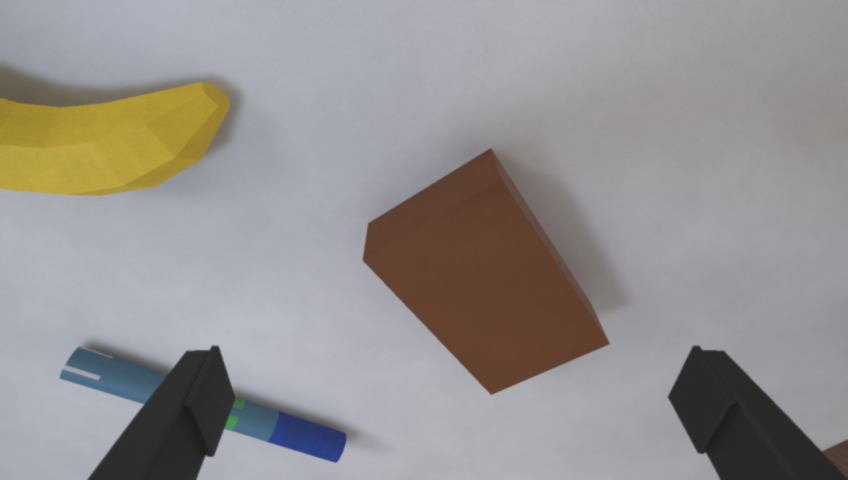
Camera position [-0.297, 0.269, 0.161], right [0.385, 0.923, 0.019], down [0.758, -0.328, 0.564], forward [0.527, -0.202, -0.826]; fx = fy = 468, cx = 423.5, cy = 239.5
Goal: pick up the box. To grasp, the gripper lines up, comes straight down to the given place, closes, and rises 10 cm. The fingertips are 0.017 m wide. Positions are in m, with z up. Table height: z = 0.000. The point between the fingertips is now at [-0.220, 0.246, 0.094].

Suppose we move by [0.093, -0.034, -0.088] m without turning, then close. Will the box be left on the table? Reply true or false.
true

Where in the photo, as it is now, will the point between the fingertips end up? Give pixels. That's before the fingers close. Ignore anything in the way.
[443, 363]

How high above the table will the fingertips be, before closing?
0.006 m

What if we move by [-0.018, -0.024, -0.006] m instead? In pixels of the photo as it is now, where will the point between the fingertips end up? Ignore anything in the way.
[319, 329]

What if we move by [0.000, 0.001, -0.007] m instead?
[457, 345]

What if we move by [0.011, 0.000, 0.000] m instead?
[473, 401]

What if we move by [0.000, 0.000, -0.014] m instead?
[452, 324]

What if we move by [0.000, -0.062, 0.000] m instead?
[216, 441]

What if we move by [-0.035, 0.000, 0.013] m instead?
[382, 297]

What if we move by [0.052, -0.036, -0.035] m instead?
[404, 410]
